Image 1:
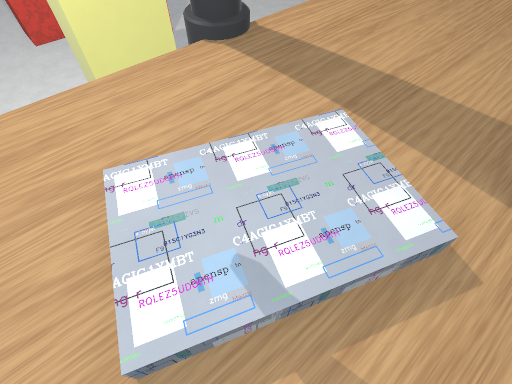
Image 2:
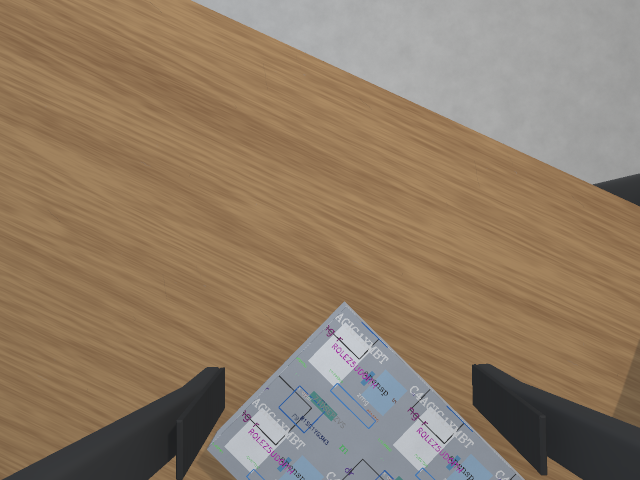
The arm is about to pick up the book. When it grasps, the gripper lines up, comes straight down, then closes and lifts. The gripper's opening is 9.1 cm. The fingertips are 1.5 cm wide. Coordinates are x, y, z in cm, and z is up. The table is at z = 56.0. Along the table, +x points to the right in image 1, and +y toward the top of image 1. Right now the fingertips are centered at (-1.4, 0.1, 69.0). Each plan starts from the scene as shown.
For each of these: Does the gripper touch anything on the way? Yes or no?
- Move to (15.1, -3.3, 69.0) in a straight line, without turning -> No
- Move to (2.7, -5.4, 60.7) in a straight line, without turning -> No
